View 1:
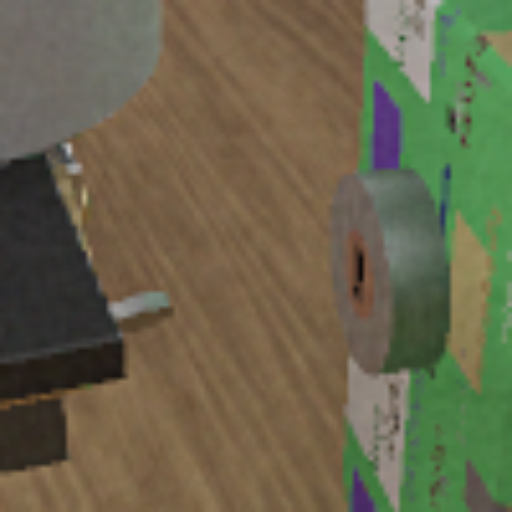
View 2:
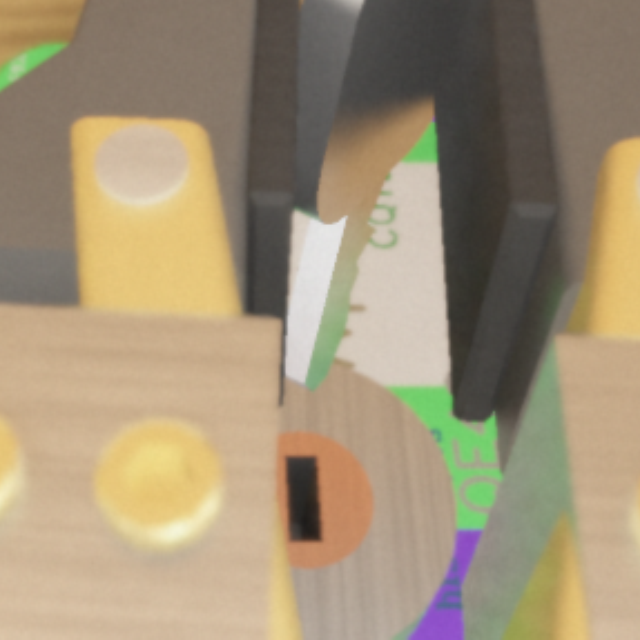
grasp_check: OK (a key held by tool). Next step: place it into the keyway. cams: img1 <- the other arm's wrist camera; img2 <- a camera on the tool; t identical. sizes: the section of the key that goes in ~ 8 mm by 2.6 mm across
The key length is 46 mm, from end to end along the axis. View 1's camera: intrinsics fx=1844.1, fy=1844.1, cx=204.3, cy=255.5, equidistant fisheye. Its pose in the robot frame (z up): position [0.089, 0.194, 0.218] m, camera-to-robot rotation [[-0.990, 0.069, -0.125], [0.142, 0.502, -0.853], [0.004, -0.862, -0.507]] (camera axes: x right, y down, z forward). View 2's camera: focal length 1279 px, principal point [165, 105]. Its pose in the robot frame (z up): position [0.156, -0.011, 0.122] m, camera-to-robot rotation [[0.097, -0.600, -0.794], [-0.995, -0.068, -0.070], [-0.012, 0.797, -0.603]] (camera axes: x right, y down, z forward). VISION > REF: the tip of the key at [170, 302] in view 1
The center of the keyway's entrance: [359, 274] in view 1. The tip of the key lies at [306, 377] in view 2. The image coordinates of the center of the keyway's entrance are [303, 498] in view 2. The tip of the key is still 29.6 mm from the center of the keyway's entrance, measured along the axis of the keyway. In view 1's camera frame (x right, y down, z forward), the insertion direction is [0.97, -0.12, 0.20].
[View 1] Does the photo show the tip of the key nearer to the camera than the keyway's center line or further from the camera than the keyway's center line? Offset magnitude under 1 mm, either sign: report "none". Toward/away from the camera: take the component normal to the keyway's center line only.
Nearer

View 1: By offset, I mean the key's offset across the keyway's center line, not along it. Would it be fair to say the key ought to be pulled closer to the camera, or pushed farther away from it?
pushed

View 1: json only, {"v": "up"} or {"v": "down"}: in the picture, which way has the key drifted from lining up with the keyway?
{"v": "down"}

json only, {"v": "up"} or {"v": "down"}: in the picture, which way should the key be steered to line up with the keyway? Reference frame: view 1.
{"v": "up"}

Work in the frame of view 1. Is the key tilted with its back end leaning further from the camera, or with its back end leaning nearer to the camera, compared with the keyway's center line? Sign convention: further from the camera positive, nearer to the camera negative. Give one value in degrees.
17.9

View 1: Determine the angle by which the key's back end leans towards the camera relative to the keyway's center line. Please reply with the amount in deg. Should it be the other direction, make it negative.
-17.9

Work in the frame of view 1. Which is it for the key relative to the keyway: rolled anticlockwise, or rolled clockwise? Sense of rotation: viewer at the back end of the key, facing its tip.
Clockwise
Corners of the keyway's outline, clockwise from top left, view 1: [357, 244], [364, 255], [361, 305], [354, 294]
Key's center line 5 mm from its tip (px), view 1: [138, 315]
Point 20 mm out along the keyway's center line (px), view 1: [230, 290]
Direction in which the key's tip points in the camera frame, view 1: [0.93, -0.36, -0.10]
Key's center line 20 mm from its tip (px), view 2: [357, 176]
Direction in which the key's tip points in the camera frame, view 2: [-0.13, 0.85, 0.52]
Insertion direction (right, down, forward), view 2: [0.00, 0.60, 0.80]
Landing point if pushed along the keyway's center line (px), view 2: [279, 505]
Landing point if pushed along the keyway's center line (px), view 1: [364, 278]

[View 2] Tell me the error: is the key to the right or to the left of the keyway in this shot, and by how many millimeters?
To the left, 2 millimeters

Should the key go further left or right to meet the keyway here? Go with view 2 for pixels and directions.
right
